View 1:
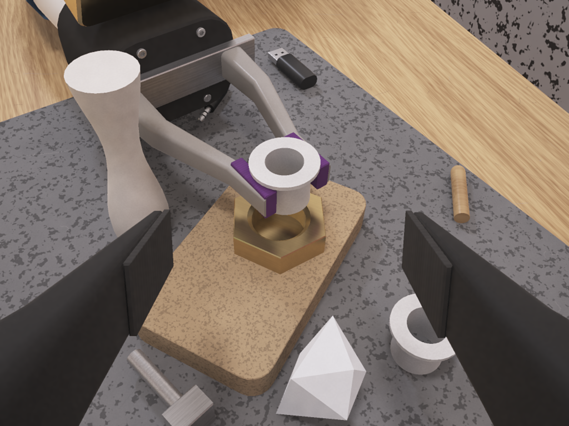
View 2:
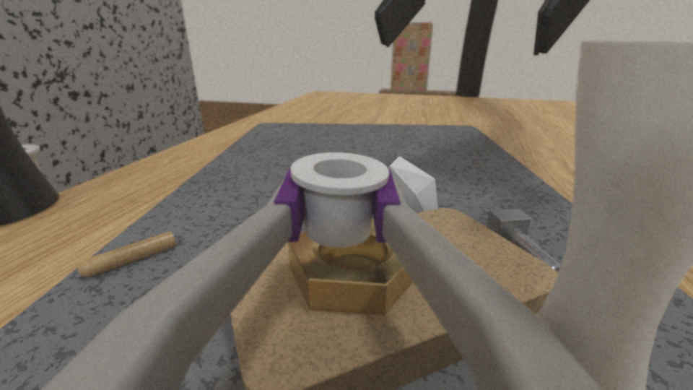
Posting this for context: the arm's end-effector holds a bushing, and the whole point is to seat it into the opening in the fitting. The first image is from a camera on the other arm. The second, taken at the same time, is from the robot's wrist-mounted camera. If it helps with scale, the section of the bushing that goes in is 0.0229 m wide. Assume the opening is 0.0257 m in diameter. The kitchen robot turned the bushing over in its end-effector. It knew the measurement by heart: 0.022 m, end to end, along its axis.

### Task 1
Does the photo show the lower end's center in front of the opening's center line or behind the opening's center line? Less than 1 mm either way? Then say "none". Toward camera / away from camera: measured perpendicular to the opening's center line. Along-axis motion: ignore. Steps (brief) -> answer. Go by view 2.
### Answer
View 2: lower end at [337, 228], opening at [353, 244]
View 1: lower end at [285, 196], opening at [278, 216]
Let g be the gap along the axis, d the offset away from view 2's camera, and s the offset to the right in view 2
s ≈ -5.5 mm
In view 2 it looks 5.4 mm out along the axis: 0.84 g + 0.54 d + 0.01 s = 5.4
In view 1 it looks 9.5 mm out along the axis: 0.65 g - 0.59 d - 0.48 s = 9.5
Solving: g = 8.2 mm, d = -2.6 mm
So: In front
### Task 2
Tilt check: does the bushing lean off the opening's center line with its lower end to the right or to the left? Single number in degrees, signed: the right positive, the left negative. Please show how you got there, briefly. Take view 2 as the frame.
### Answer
Lower end at [337, 228]
20 mm back along its center line: [339, 174]
If it were straight, that would be at [337, 174]
The difference has a component of 2.7 px to the right
At about 3.12 px/mm, that's 2.7 / 3.12 = 0.9 mm
Its back end leans asin(0.9 / 20) = 3° that way, so its lower end points to the left
So: -3
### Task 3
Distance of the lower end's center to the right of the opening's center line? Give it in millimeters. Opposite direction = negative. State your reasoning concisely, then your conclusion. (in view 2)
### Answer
Lower end at [337, 228], opening at [353, 244]
Gap along the axis ≈ 8.2 mm
Pushed straight in, it lands at [337, 248]
Its miss has a component of 15.2 px to the left
Scale that way ≈ 2.78 px/mm
Offset = 15.2 / 2.78 = 5.5 mm
So: -5.5
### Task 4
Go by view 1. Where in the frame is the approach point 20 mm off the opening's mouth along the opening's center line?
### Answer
[279, 186]
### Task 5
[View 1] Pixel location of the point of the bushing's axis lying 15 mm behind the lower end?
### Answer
[284, 173]
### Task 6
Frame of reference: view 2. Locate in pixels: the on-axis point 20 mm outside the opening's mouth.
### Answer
[353, 194]
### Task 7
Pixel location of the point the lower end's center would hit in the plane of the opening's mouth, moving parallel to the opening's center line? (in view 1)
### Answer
[284, 207]
